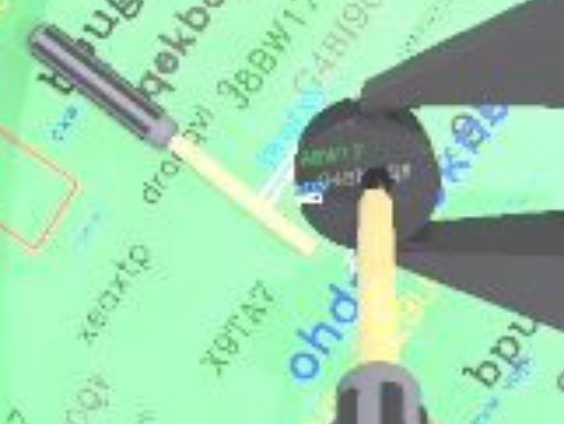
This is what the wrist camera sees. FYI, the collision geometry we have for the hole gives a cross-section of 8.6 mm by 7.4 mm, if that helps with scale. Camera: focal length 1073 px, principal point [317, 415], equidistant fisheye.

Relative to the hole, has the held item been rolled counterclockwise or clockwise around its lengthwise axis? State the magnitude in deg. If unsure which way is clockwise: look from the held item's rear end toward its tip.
Hard to tell from this view: probably between 12° clockwise and 16° counterclockwise. A closer look or another angle would help.

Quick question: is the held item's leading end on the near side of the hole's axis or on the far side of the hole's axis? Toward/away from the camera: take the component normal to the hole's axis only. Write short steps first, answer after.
Tip at [375, 201], hole at [376, 181]
Gap along the axis ≈ 5.1 mm
Pushed straight in, it lands at [373, 192]
Its miss has a component of 10.2 px to the far side
Scale that way ≈ 3.76 px/mm
Offset = 10.2 / 3.76 = 2.7 mm
So: far side

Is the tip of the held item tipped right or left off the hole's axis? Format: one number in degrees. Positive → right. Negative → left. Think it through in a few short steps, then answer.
Tip at [375, 201]
50 mm back along its center line: [376, 306]
If it were straight, that would be at [393, 303]
The difference has a component of 16.5 px left
At about 5.04 px/mm, that's 16.5 / 5.04 = 3.3 mm
Its rear end leans asin(3.3 / 50) = 4° that way, so its tip points right
So: 4

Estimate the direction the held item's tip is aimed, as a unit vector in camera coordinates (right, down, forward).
[0.04, -0.59, 0.81]

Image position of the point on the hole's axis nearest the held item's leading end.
[378, 189]
